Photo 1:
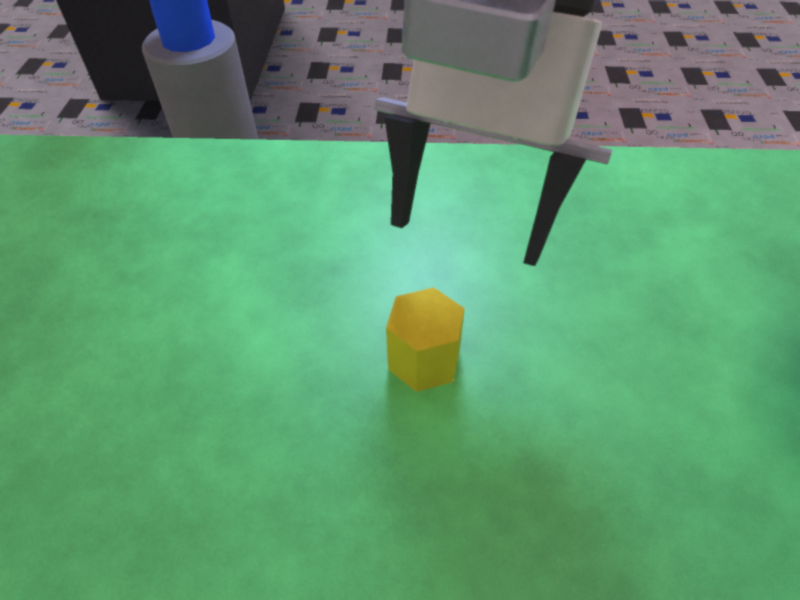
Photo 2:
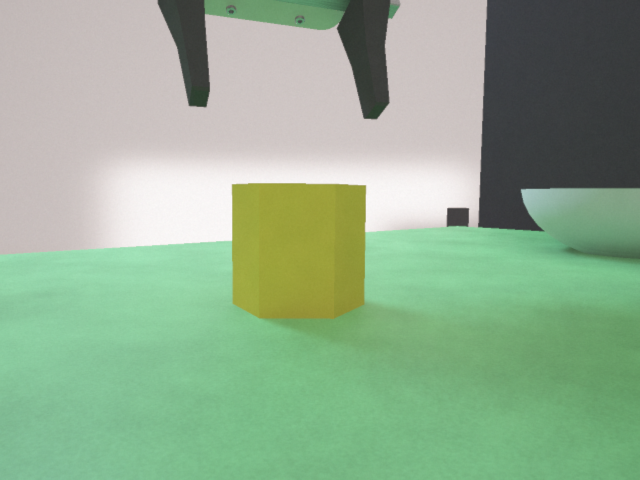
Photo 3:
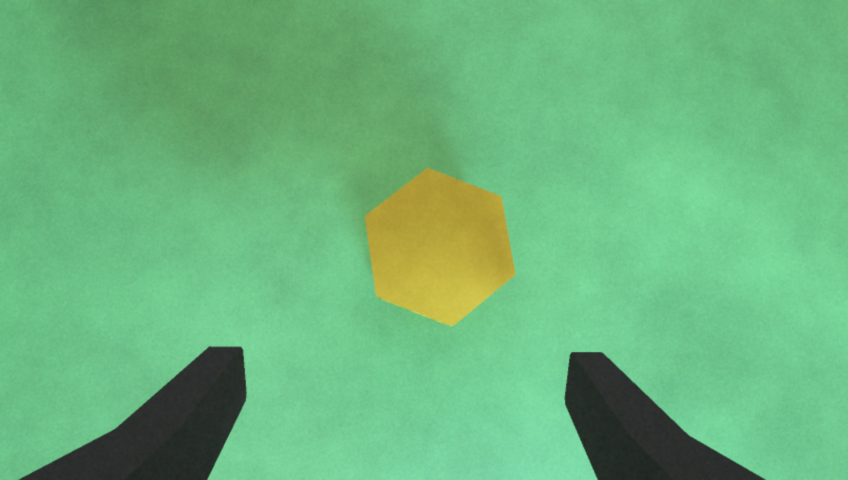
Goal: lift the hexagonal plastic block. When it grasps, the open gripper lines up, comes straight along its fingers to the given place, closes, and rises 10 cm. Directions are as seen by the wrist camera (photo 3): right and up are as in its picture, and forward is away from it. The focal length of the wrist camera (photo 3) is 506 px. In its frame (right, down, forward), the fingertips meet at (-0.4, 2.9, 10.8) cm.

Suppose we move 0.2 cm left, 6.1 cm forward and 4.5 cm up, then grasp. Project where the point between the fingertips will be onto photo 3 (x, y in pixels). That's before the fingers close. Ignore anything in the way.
(407, 190)

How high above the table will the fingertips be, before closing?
2.1 cm

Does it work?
Yes.

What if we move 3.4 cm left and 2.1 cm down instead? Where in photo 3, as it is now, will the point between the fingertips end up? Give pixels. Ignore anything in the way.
(248, 469)

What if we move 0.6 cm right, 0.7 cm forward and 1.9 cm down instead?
(436, 451)

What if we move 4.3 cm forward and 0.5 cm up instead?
(412, 319)

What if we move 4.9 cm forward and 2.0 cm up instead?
(412, 269)

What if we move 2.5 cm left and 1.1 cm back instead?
(275, 389)

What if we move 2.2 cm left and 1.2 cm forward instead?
(318, 360)
